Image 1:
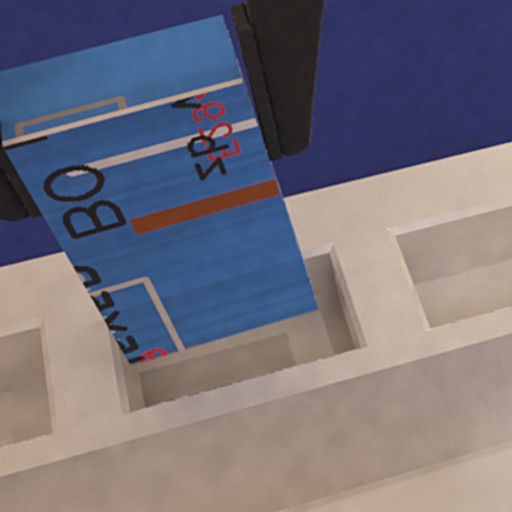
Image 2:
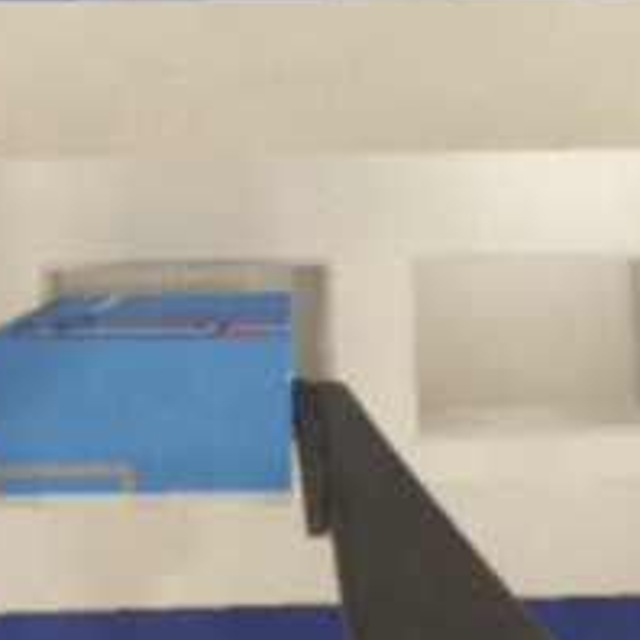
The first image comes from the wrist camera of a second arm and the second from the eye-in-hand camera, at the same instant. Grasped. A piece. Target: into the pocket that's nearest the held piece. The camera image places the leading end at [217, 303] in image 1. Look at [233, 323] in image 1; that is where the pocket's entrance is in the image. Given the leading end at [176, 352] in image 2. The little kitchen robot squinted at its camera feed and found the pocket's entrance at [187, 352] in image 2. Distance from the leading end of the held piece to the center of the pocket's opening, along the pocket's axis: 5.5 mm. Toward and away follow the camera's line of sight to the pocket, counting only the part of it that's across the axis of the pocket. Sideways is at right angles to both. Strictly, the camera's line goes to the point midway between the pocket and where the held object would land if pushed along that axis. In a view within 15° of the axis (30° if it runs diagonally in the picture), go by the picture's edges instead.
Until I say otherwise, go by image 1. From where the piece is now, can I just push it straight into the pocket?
No. Swing the piece's rear end 3 deg to the right, pivoting on its leading end. Then push it straight in.
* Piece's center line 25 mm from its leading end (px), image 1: [173, 203]
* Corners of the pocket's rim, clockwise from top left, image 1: [110, 304], [328, 248], [360, 343], [128, 407]
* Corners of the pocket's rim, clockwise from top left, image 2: [47, 270], [326, 264], [329, 434], [46, 441]
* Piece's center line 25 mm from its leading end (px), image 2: [156, 381]
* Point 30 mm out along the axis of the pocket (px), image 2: [179, 389]
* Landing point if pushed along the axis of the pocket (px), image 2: [177, 346]
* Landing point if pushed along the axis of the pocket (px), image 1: [224, 322]

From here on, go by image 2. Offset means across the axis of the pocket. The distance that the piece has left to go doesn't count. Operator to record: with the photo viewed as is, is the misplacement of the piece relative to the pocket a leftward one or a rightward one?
Leftward

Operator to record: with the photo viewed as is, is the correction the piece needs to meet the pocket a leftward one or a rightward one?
Rightward
